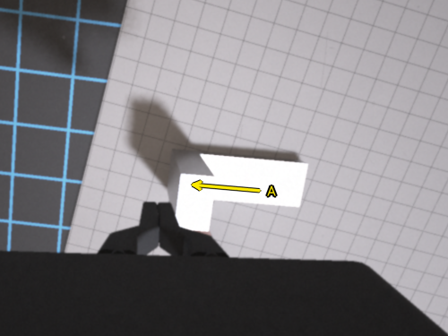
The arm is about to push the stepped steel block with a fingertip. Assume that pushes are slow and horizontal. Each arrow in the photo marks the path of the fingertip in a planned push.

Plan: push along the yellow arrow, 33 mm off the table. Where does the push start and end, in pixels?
From (259, 190) to (193, 184)

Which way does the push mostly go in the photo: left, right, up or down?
left

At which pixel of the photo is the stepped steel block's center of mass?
(214, 182)

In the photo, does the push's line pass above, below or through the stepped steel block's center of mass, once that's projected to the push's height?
Through it

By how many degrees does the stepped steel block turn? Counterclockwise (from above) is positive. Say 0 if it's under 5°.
0
